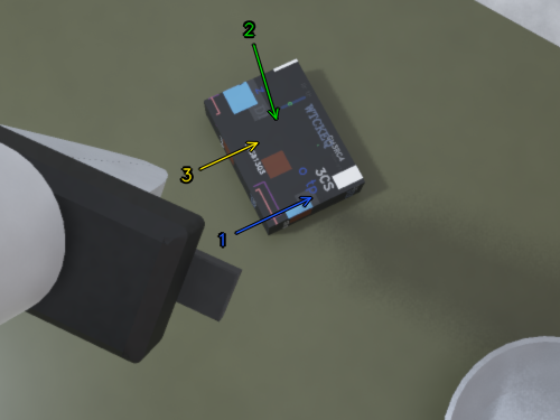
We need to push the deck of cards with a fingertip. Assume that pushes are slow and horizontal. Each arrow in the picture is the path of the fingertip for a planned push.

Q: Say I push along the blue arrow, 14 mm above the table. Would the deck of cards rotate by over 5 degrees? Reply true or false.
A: true
